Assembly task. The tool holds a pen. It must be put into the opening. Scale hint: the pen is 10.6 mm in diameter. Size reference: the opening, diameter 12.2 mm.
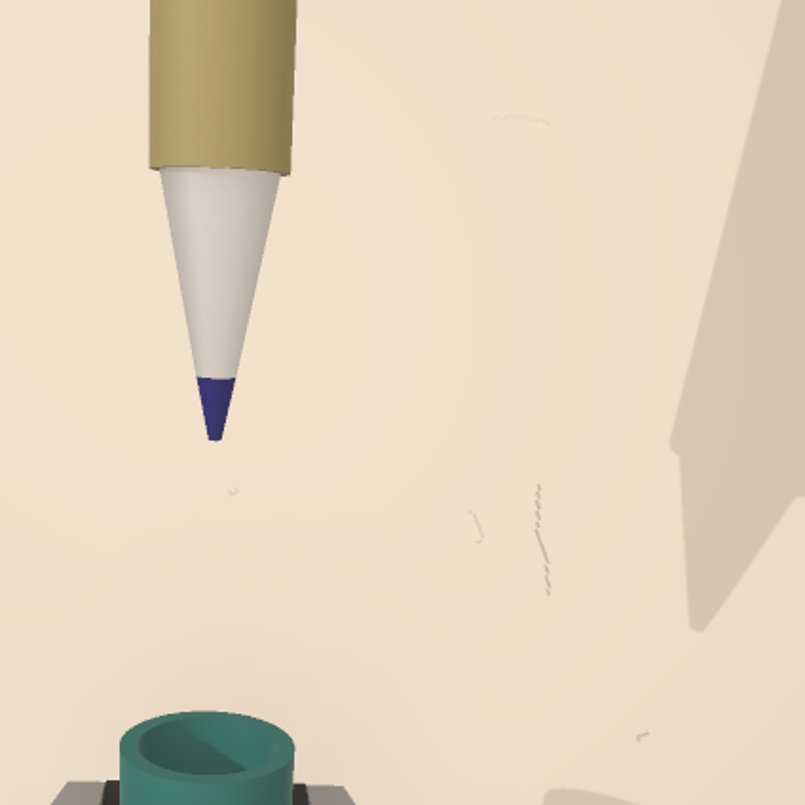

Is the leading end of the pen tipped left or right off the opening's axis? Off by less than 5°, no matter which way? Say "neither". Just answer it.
neither
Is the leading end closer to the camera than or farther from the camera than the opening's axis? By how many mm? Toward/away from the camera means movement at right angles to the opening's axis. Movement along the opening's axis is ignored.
0 mm
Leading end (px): (214, 439)
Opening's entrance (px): (207, 744)
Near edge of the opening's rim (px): (206, 775)
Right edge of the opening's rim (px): (276, 745)
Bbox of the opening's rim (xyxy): [137, 717, 276, 774]
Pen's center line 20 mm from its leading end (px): (220, 174)
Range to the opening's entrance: 10.2 cm
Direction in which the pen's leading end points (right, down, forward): [-0.04, 0.95, 0.30]
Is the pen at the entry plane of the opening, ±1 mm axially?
No
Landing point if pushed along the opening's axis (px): (207, 745)
